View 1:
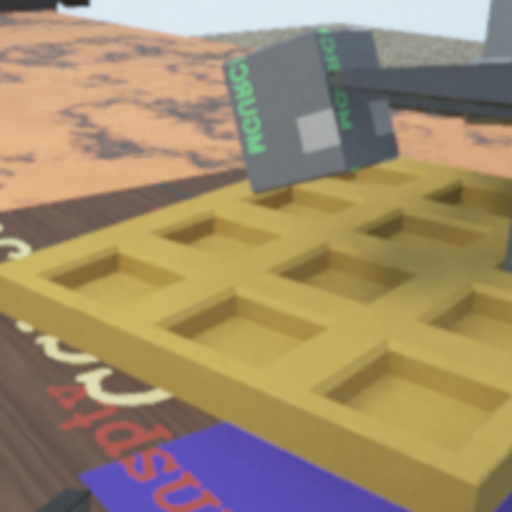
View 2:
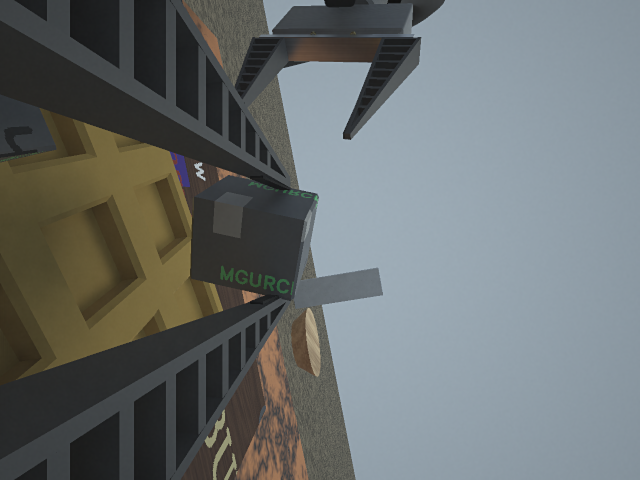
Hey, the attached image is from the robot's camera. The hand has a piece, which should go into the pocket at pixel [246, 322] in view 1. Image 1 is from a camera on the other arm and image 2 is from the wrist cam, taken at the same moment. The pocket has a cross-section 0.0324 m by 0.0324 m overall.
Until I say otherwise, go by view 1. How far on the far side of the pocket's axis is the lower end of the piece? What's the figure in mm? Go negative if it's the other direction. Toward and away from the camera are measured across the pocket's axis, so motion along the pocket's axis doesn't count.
+28.3
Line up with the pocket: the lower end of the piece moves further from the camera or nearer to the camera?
Nearer
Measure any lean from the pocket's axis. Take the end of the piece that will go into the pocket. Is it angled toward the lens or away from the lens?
Toward the lens
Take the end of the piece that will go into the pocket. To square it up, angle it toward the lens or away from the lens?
Away from the lens
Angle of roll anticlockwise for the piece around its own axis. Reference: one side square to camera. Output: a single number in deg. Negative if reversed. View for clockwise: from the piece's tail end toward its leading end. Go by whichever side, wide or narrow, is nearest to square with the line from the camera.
-31
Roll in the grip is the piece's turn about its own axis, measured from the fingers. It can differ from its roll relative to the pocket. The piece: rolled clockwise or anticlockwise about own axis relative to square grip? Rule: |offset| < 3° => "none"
Anticlockwise
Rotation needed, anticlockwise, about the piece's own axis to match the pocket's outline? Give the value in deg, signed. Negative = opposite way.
-3
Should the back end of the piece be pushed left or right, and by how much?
Right, 16°
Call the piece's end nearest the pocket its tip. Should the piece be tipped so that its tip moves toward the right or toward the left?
Its tip should move toward the left.
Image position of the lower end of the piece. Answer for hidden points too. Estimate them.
(327, 176)
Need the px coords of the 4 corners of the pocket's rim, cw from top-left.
(161, 324), (236, 288), (330, 321), (257, 364)
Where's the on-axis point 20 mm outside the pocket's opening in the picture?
(248, 254)
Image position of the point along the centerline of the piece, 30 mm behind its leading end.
(302, 73)
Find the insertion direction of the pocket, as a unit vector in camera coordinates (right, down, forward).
[0.00, 0.93, 0.36]
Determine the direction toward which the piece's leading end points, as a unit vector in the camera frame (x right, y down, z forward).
[0.24, 0.97, 0.05]
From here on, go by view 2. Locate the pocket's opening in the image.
(166, 215)
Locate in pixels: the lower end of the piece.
(208, 223)
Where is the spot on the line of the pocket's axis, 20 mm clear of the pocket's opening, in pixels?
(206, 208)
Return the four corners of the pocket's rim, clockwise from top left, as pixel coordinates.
(136, 190), (170, 176), (190, 235), (163, 259)
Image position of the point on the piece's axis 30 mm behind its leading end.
(285, 240)
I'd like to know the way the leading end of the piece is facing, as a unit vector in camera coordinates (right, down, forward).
[-0.98, -0.21, 0.04]
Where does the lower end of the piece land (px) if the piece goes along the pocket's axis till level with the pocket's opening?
(126, 239)
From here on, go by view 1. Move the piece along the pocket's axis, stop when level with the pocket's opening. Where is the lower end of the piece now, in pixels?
(319, 285)
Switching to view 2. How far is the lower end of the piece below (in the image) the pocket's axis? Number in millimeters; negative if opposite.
+6.5
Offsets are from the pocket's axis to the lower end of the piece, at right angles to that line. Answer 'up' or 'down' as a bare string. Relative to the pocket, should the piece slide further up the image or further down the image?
up
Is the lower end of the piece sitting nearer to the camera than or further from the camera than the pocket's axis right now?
Nearer
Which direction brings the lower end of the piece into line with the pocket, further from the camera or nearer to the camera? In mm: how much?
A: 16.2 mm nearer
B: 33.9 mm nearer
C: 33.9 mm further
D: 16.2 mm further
C
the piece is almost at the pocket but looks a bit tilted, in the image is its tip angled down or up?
its tip is angled up.
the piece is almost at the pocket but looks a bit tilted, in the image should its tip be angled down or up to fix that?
its tip should be angled down.
